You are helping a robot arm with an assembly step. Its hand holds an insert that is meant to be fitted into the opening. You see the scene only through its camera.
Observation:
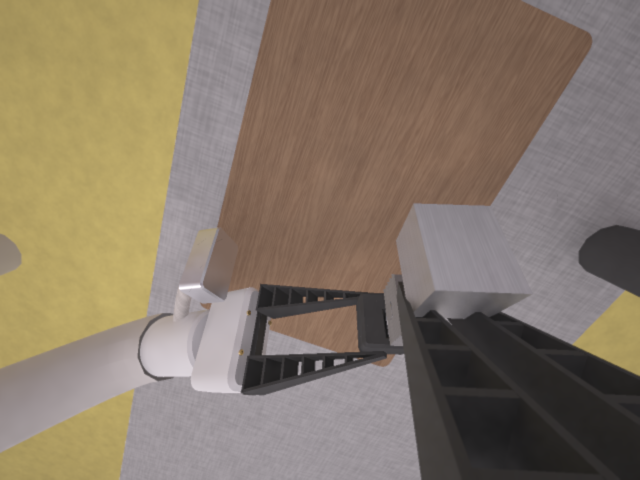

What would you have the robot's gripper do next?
Shift the insert 0.9 mm right. Then slide it straight in.
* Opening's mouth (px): [394, 323]
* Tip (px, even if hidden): [395, 322]
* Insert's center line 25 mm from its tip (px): [406, 310]
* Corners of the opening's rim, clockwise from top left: [383, 310], [402, 310], [407, 338], [386, 337]
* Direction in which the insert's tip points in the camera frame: [0.00, 0.57, 0.82]
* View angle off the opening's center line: 23 degrees
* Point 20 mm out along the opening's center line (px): [403, 314]
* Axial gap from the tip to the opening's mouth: 3.9 mm
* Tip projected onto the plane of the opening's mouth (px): [393, 324]
